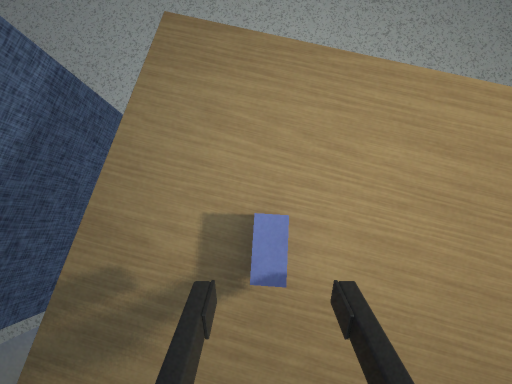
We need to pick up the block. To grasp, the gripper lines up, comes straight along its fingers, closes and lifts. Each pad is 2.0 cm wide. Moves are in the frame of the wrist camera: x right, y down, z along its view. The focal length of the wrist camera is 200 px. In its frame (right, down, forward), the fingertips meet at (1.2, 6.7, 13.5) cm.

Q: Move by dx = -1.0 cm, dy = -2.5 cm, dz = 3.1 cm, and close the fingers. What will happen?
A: It's held firmly, and lifts cleanly.

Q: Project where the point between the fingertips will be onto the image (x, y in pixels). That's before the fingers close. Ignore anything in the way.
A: (258, 242)
